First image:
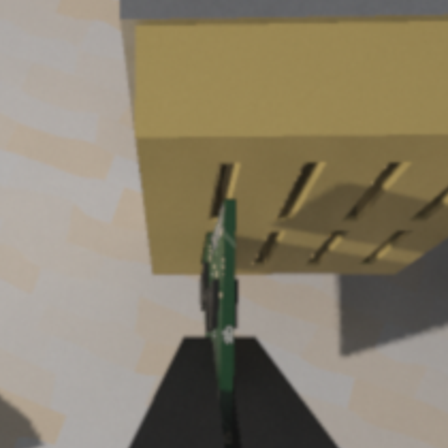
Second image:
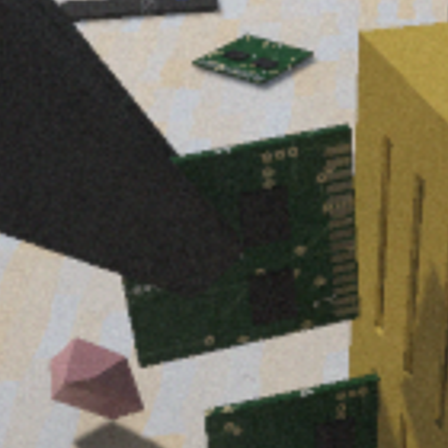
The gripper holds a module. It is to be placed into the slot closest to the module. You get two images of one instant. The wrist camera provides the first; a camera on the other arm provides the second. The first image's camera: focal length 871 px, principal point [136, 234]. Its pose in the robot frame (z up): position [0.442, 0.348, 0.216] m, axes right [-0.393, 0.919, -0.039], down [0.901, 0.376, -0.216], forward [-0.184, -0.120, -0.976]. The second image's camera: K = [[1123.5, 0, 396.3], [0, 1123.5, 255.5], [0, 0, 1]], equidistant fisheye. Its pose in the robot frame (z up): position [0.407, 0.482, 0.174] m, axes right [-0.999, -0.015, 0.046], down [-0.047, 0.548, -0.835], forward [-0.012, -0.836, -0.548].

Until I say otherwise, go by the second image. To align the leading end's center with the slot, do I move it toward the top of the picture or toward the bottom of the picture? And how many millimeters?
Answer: 2.9 mm down
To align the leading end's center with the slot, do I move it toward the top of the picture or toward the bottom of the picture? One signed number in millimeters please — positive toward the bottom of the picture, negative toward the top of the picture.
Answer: 2.9
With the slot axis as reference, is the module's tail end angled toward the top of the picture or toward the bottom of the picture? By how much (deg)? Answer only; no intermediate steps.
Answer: 2 deg down
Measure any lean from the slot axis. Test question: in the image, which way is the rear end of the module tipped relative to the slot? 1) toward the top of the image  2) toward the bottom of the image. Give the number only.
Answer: 2
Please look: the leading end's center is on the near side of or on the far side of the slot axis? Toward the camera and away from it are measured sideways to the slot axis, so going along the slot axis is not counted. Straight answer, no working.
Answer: near side
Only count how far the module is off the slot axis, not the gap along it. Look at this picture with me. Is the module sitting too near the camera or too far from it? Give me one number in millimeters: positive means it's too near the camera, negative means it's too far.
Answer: +1.8 mm
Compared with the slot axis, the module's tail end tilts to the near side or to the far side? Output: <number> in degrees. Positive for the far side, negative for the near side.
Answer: 4
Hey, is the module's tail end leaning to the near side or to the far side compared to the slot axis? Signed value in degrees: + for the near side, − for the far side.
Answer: -4
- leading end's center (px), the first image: [223, 218]
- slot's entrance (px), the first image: [222, 196]
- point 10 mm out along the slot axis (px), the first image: [223, 259]
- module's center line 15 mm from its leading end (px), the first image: [220, 318]
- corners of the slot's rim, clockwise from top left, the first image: [221, 164], [236, 164], [222, 220], [211, 220]
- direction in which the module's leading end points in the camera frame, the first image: [0.04, -0.99, 0.15]
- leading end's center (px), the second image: [354, 225]
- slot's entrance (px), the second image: [382, 240]
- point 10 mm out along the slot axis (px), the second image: [318, 252]
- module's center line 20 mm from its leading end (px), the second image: [220, 254]
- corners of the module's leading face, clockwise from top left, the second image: [348, 123], [352, 128], [360, 317], [357, 312]
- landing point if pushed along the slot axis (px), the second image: [383, 220]
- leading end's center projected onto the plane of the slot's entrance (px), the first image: [222, 190]
